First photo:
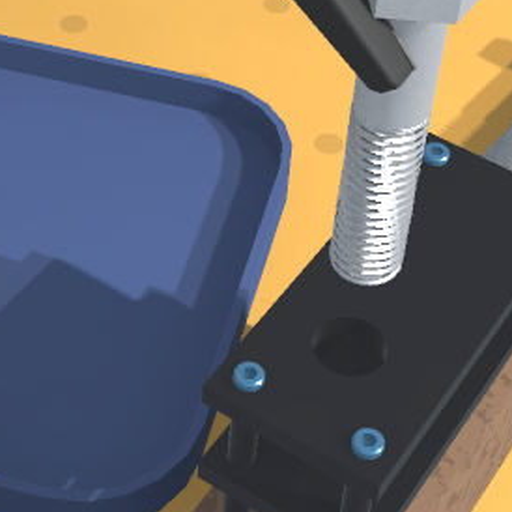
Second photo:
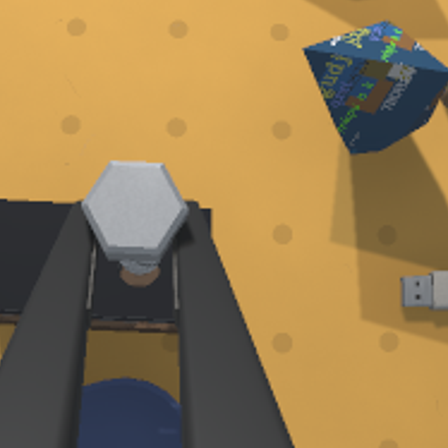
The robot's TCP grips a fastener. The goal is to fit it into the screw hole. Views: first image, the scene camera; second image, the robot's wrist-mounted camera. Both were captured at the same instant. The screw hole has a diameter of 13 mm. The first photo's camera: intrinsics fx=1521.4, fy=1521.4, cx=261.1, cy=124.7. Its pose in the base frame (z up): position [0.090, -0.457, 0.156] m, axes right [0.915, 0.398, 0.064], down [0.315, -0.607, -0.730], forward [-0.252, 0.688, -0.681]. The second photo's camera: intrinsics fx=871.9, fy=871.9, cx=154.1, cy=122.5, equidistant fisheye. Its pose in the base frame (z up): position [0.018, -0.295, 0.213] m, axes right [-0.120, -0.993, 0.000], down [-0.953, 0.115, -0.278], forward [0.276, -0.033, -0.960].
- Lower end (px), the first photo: [365, 259]
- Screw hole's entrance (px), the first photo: [349, 346]
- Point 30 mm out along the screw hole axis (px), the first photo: [369, 227]
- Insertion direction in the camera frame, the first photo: [-0.06, 0.73, 0.68]
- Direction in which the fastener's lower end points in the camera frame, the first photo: [-0.07, 0.73, 0.68]
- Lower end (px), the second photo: [140, 253]
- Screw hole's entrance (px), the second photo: [139, 265]
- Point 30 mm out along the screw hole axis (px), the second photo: [137, 252]
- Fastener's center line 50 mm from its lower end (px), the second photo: [136, 222]
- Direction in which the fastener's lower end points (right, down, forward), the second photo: [0.00, 0.28, 0.96]
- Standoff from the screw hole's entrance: 2.32 cm
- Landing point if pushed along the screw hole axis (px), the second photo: [141, 263]
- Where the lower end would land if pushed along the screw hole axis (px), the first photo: [350, 349]
